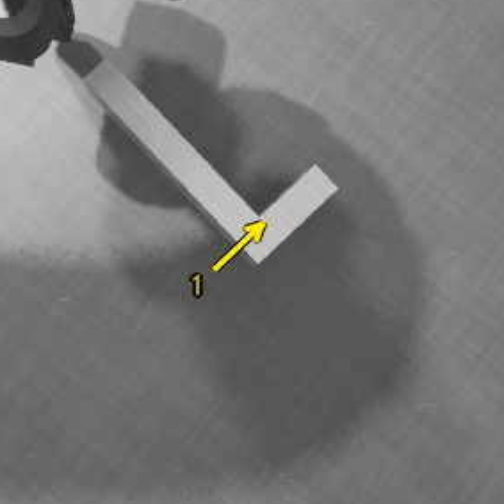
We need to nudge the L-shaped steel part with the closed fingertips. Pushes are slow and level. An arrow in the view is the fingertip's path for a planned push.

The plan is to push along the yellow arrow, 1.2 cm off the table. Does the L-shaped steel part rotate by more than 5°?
Yes.
